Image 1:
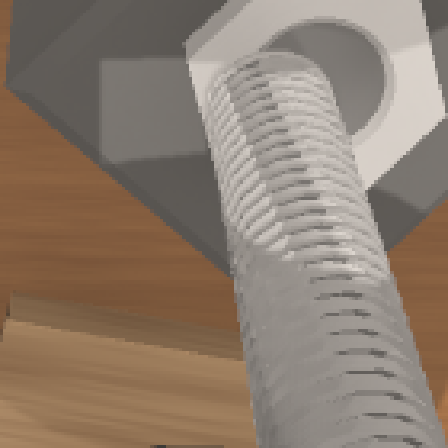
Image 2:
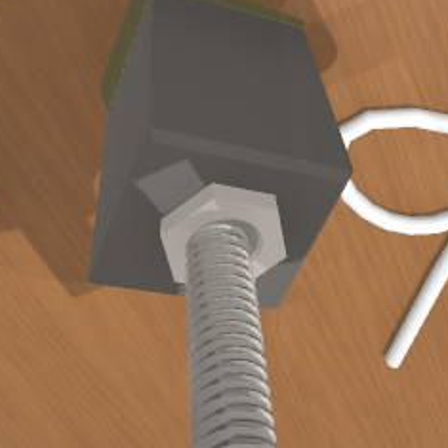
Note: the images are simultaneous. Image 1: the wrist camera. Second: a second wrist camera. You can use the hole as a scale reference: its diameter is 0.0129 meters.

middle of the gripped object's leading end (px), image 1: x=270, y=106
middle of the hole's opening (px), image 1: x=319, y=89
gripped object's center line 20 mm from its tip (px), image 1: x=297, y=220
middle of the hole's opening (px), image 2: x=225, y=246
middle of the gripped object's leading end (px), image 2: x=217, y=245
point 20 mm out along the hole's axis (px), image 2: x=234, y=341
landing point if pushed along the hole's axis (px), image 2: x=216, y=229
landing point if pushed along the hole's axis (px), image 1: x=266, y=88
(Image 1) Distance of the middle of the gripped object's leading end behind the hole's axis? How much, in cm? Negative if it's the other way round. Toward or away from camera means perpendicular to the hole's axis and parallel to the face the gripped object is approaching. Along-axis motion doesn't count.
-0.17
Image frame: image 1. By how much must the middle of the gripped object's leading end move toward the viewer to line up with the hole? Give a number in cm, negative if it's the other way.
-0.17
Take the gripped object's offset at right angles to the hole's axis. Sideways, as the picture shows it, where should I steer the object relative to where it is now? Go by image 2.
Further right
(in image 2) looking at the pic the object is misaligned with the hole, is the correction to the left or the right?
to the right
